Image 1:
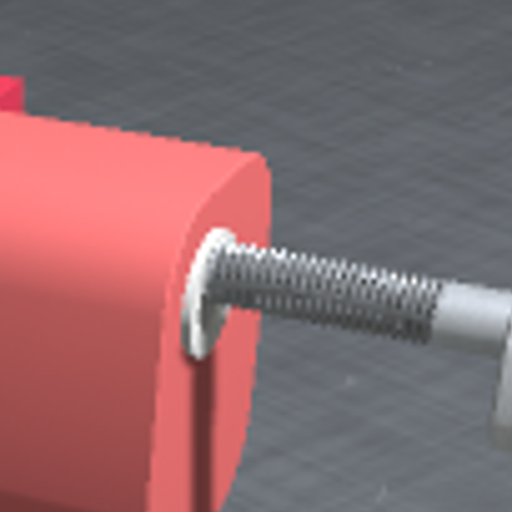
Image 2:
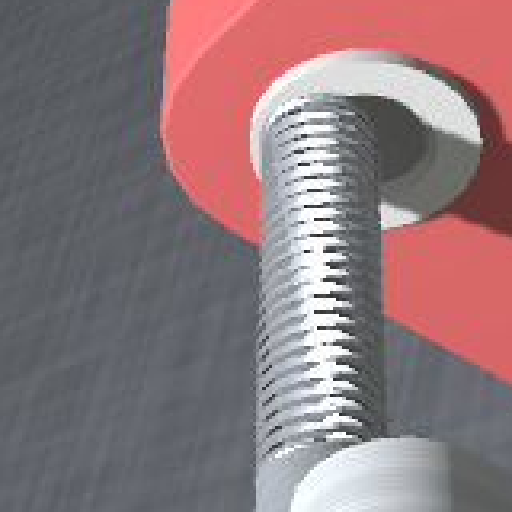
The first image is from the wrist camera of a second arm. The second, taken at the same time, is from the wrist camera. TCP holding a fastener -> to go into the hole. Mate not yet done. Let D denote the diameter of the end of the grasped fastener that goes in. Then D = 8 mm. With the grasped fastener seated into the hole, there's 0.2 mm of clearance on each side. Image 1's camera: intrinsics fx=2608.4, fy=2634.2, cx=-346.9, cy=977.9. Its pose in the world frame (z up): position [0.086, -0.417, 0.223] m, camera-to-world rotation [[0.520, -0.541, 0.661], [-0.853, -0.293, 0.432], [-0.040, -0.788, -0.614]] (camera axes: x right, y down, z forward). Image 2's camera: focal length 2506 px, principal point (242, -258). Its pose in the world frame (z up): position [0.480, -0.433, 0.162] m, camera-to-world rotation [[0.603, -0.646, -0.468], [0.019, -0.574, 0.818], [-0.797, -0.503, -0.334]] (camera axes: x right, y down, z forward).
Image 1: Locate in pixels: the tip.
(215, 271)
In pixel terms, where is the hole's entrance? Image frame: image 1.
(214, 294)
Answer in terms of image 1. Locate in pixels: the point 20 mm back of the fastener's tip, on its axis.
(370, 300)
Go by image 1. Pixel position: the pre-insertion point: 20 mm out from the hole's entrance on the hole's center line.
(367, 323)
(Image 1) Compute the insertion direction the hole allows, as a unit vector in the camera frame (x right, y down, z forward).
[-0.85, -0.29, 0.43]
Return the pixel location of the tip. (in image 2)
(319, 134)
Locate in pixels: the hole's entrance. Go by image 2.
(365, 147)
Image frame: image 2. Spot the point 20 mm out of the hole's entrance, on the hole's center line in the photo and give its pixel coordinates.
(372, 378)
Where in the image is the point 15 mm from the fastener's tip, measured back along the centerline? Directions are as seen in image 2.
(320, 302)
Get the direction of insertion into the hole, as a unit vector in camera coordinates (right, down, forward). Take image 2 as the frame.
[0.02, -0.57, 0.82]
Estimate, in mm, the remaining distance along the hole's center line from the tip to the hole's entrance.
0.2 mm
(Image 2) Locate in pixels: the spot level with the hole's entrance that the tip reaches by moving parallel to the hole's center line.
(319, 132)
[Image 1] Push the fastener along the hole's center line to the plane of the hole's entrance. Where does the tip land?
(214, 271)
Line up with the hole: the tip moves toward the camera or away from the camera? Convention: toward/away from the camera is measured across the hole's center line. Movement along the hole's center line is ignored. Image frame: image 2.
away
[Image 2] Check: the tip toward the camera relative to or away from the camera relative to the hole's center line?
toward
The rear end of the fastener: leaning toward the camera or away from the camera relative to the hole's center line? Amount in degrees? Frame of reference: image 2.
0°
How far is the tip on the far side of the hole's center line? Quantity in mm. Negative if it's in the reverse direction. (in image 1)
-2.1
